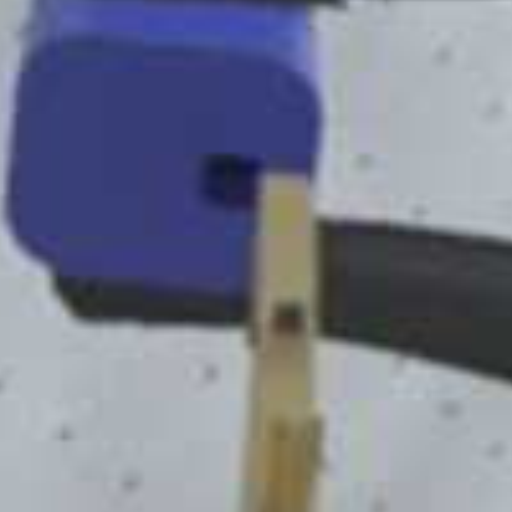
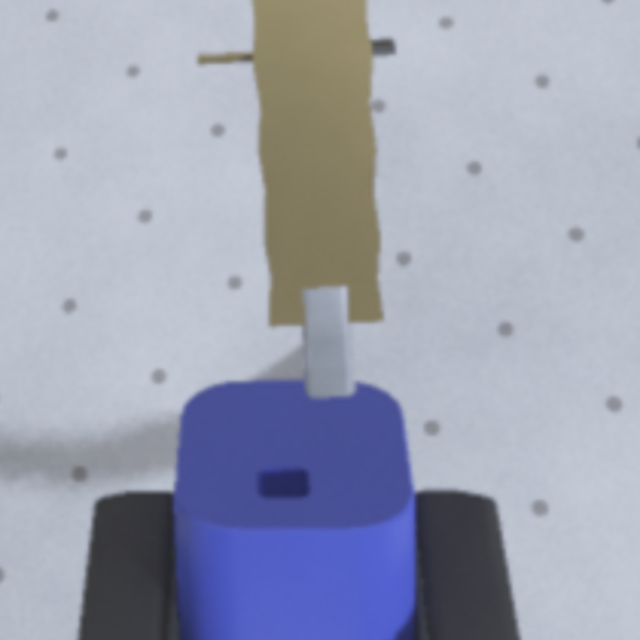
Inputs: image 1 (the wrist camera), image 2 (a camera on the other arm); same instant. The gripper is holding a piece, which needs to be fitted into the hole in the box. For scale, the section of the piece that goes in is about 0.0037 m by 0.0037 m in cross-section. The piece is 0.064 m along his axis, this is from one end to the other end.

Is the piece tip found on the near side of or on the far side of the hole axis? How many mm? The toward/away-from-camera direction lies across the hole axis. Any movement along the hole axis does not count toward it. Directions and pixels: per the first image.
near side, 3 mm

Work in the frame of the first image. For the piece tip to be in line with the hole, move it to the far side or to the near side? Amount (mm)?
far side, 3 mm

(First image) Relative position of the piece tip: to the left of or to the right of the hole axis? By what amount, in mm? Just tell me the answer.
right, 4 mm

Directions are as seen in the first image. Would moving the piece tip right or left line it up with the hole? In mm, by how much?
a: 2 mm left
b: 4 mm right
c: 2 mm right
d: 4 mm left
d

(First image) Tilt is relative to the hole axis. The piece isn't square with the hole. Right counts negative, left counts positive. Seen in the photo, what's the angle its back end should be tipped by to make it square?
-2°

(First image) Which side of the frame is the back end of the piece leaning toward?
Left

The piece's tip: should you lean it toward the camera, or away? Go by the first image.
away

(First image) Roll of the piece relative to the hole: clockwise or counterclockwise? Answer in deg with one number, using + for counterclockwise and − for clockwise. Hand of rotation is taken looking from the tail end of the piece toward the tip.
1

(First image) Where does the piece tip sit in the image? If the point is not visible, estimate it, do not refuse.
[284, 199]

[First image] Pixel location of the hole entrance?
[229, 181]

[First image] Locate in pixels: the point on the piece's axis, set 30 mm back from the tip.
[280, 421]

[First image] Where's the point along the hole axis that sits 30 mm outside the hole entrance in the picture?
[231, 374]

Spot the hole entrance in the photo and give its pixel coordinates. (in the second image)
[283, 483]

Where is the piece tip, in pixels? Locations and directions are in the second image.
[329, 385]

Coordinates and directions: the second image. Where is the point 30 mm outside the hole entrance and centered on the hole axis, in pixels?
[274, 134]

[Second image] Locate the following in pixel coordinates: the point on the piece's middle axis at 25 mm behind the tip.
[312, 75]

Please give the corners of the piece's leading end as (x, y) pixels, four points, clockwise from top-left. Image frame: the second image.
[304, 374], [352, 372], [355, 396], [306, 398]

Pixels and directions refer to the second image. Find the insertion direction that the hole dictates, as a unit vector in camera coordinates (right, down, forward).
[0.04, 0.96, 0.29]

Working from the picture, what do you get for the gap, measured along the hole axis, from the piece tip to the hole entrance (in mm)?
11 mm

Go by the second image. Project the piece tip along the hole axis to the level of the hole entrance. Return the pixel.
[331, 507]

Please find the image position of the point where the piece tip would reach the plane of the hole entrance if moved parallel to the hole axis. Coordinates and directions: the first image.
[281, 139]
